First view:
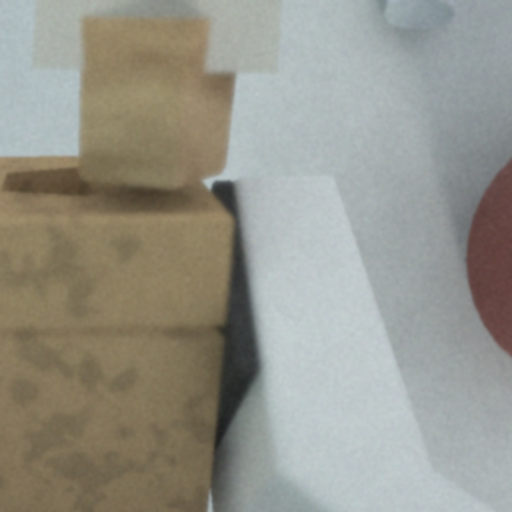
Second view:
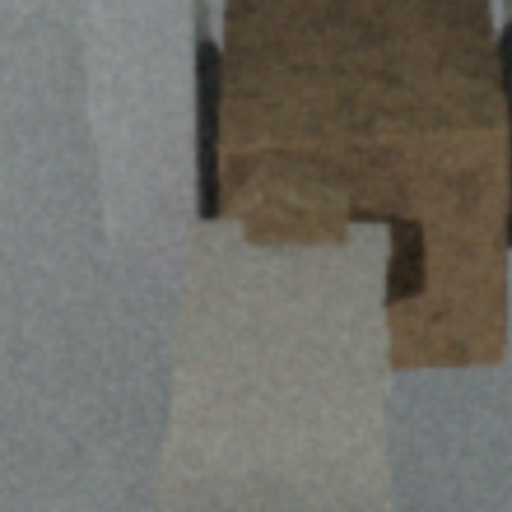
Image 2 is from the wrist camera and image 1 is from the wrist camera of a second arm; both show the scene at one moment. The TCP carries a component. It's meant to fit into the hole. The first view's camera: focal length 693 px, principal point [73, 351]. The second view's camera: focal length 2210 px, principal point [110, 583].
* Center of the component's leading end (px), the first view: [145, 172]
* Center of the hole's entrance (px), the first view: [62, 180]
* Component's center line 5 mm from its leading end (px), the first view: [149, 97]
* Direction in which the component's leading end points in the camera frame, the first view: [-0.01, 0.90, 0.44]
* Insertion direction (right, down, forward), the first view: [0.01, 0.90, 0.44]
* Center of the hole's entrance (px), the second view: [366, 261]
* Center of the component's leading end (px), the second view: [289, 213]
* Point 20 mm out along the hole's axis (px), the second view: [373, 405]
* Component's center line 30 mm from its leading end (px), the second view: [276, 439]
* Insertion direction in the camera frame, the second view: [0.06, -0.65, 0.76]
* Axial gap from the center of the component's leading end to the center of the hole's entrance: 2 mm
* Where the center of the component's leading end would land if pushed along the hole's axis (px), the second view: [289, 201]
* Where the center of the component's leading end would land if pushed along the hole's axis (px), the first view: [144, 197]
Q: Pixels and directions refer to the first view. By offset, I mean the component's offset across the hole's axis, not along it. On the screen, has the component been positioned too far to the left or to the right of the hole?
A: It has been positioned too far to the right.
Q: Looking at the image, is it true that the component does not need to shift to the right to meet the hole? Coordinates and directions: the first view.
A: Yes
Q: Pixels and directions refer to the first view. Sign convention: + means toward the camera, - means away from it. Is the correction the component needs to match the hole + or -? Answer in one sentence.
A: The correction is -.
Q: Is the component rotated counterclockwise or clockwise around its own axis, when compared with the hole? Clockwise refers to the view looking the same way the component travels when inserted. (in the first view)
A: Clockwise
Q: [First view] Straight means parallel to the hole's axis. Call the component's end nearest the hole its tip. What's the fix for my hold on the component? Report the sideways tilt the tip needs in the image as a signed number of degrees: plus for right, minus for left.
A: 2°
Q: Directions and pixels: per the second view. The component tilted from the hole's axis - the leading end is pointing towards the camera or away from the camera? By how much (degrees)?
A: 0°
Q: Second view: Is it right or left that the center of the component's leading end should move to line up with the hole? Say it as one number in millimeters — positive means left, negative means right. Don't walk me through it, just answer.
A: -6
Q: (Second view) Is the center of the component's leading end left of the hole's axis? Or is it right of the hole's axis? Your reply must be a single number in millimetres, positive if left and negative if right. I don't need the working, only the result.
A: 6
